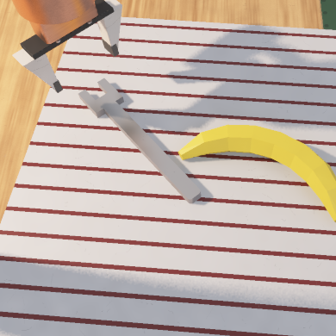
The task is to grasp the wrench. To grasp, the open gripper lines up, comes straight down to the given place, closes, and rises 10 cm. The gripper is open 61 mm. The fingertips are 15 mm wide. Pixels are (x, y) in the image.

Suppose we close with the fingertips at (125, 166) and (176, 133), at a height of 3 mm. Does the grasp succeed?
Yes.
